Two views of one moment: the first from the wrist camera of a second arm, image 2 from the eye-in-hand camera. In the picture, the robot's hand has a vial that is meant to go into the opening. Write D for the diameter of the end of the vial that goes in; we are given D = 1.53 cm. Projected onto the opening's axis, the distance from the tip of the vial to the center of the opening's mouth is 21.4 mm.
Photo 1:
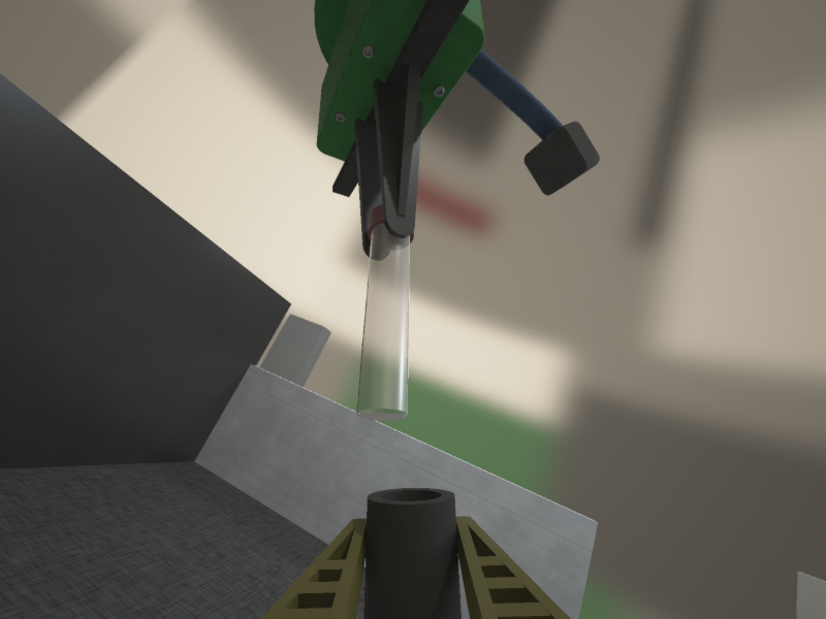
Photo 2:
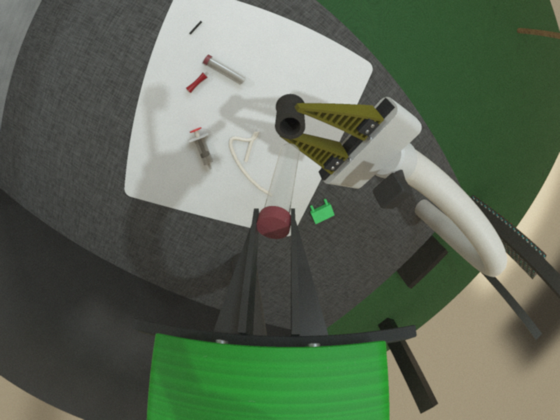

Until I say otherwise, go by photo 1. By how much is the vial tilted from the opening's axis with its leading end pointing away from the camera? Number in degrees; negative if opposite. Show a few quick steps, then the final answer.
If it were straight, the vial would be seen about 92° from end-on
It's seen about 100° from end-on
Its back end leans 100 - 92 = 8° away from the camera, so its leading end points towards the camera
=> -8

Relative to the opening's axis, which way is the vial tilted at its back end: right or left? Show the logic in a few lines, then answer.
Leading end at x=381, y=417
50 mm back along its center line: x=388, y=276
If it were straight, that would be at x=384, y=267
The difference has a component of 4.2 px right
At about 2.79 px/mm, that's 4.2 / 2.79 = 1.5 mm
Its back end leans asin(1.5 / 50) = 2° that way, so its leading end points left
=> Right

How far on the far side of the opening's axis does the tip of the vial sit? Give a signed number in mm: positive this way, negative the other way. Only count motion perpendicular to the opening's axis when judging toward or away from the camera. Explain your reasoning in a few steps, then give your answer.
Photo 1: leading end at x=381, y=417, opening at x=411, y=495
Photo 2: leading end at x=289, y=151, opening at x=290, y=126
Let g be the gap along the axis, d the offset away from photo 1's camera, and s the offset to the right in photo 1
s ≈ -8.6 mm
In photo 1 it looks 20.3 mm out along the axis: 0.99 g + 0.16 d + 0.01 s = 20.3
In photo 2 it looks 0.3 mm across the axis (right is positive): -0.89 d + 0.45 s = 0.3
Solving: g = 21.3 mm, d = -4.7 mm
=> -4.7
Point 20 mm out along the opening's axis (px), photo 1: x=410, y=422
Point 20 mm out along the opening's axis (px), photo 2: x=289, y=140
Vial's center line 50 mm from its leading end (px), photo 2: x=280, y=194
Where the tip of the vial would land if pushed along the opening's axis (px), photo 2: x=290, y=136
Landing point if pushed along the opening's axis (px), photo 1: x=380, y=499
